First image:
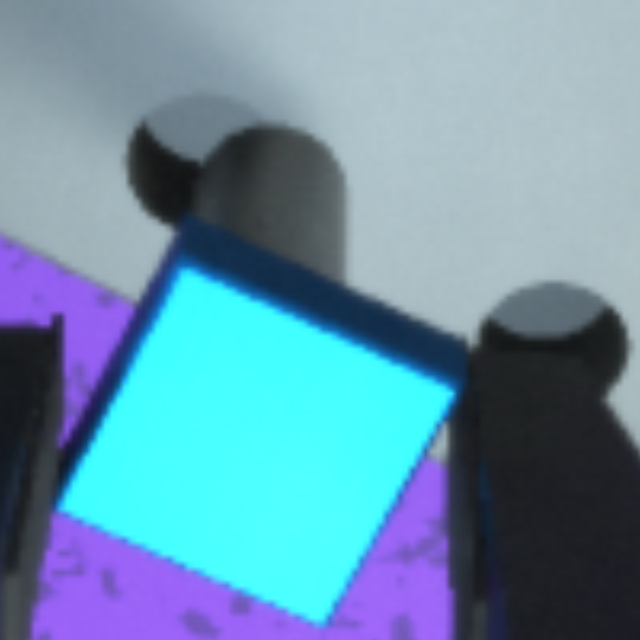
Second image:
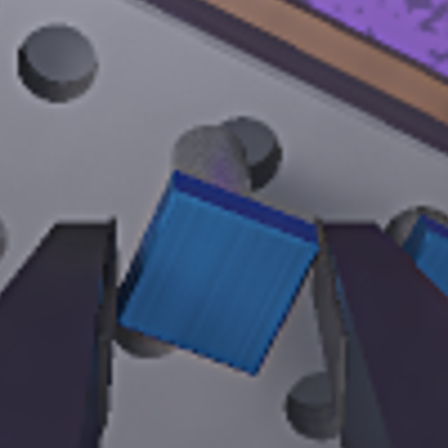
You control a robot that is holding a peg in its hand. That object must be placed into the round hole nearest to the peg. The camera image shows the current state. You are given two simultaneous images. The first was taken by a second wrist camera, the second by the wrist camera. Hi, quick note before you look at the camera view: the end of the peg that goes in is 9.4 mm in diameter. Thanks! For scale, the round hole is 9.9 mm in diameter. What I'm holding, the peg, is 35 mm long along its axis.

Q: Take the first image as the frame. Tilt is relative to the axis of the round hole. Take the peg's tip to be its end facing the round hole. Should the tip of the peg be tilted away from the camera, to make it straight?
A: No
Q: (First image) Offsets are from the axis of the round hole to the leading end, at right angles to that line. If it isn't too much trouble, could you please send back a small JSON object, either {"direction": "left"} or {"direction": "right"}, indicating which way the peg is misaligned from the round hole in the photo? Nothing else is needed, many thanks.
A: {"direction": "right"}
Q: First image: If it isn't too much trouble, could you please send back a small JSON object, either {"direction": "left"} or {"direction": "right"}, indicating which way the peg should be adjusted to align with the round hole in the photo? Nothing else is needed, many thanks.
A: {"direction": "left"}
